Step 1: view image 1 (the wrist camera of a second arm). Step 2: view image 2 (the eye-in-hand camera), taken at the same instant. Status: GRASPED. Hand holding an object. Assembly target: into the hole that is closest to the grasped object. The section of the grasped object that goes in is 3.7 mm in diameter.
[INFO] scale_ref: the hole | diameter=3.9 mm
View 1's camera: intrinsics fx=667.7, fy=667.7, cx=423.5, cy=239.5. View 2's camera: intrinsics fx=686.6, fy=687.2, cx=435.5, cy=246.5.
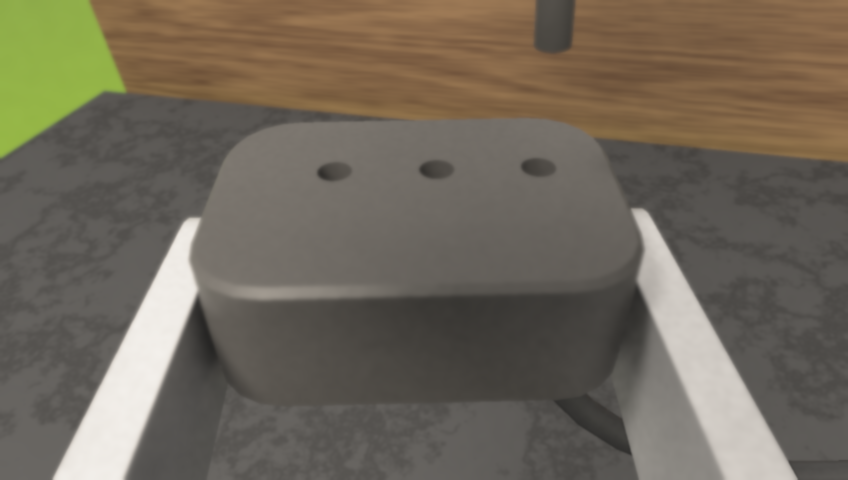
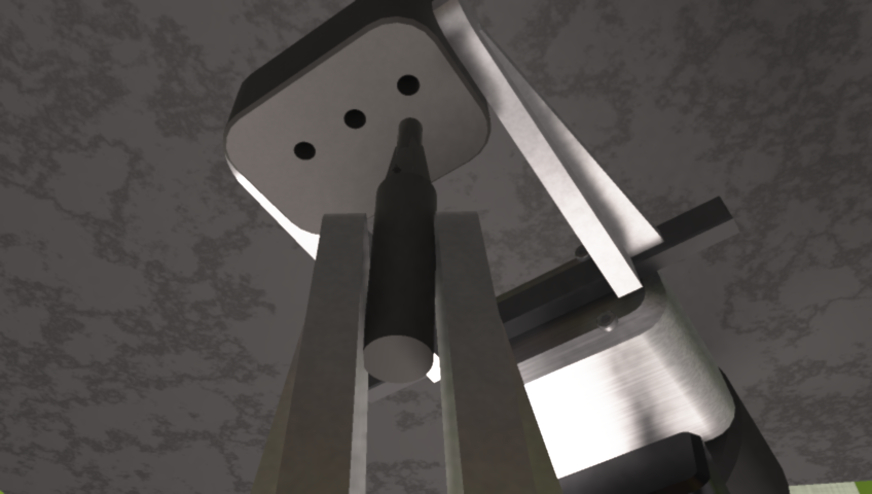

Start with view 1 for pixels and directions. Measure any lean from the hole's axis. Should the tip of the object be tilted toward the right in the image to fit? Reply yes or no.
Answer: no
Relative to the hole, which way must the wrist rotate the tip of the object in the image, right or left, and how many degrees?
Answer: Left, 3 degrees
